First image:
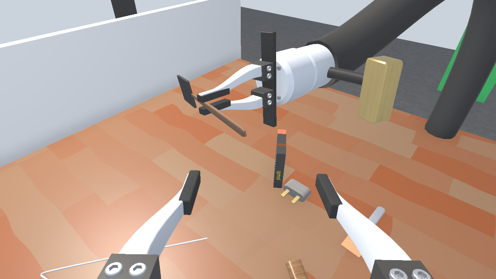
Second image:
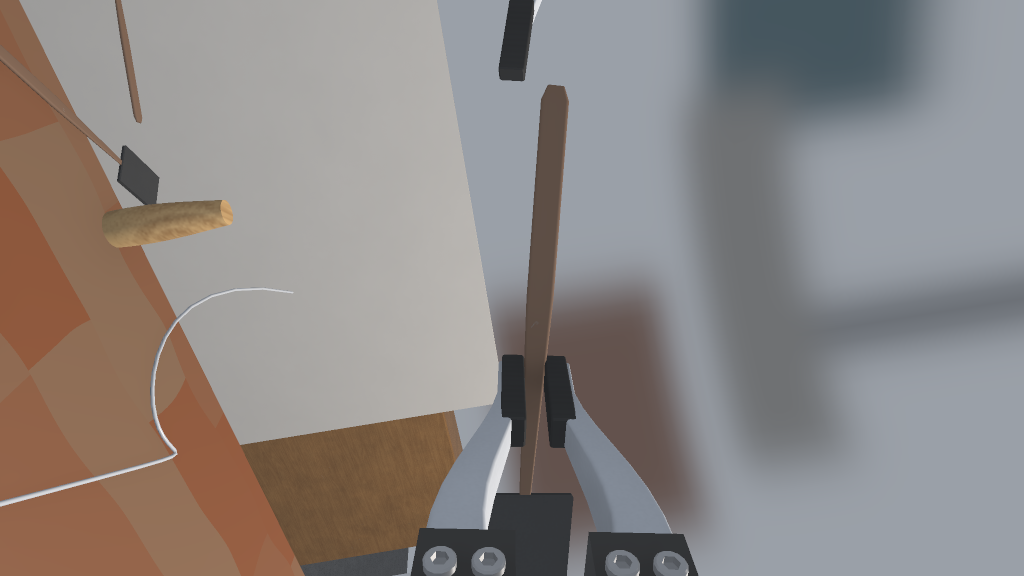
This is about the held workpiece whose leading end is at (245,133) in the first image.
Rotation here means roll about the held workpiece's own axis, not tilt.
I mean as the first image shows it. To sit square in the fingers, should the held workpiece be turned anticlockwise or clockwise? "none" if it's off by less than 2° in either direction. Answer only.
Clockwise

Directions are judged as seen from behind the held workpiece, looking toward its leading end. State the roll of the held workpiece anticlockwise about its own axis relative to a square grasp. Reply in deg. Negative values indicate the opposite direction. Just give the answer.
-8
